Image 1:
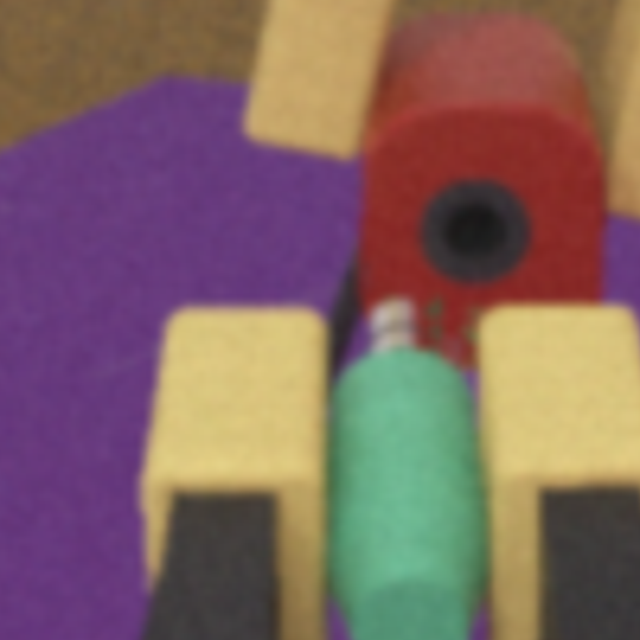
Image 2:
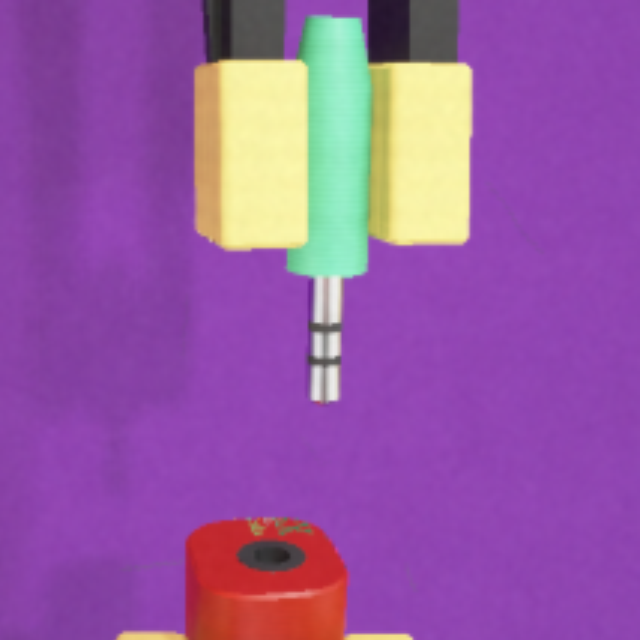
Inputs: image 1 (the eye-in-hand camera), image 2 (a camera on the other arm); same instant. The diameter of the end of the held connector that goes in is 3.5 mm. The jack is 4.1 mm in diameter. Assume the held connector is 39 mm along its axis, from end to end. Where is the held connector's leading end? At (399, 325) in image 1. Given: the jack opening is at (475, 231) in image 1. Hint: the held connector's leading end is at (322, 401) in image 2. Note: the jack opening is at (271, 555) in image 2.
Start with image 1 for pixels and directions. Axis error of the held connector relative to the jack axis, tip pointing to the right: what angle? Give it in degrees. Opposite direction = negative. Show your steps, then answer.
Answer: Tip at (399, 325)
30 mm back along its center line: (407, 545)
If it were straight, that would be at (397, 531)
The difference has a component of 8.8 px to the right
At about 20.69 px/mm, that's 8.8 / 20.69 = 0.4 mm
Its rear end leans asin(0.4 / 30) = 1° that way, so its tip points to the left
Final answer: -1

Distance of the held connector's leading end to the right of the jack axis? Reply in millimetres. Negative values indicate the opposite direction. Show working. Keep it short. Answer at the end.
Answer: Tip at (399, 325), jack at (475, 231)
Gap along the axis ≈ 17.3 mm
Pushed straight in, it lands at (400, 236)
Its miss has a component of 75.3 px to the left
Scale that way ≈ 15.26 px/mm
Offset = 75.3 / 15.26 = 4.9 mm
Final answer: -4.9

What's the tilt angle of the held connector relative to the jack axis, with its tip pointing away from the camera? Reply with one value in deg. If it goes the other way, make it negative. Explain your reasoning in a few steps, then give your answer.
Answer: Tip at (399, 325)
30 mm back along its center line: (407, 545)
If it were straight, that would be at (397, 531)
The difference has a component of 14.3 px further from the camera
At about 18.63 px/mm, that's 14.3 / 18.63 = 0.8 mm
Its rear end leans asin(0.8 / 30) = 2° that way, so its tip points nearer to the camera
Final answer: -2
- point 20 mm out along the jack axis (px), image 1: (483, 335)
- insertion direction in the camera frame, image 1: [-0.04, -0.15, 0.99]
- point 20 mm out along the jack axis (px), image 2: (278, 379)
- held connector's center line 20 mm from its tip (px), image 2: (328, 209)
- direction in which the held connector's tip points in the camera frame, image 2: [-0.02, 0.93, 0.35]
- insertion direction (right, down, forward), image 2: [-0.04, 0.93, 0.37]
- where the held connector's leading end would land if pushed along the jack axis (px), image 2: (314, 551)
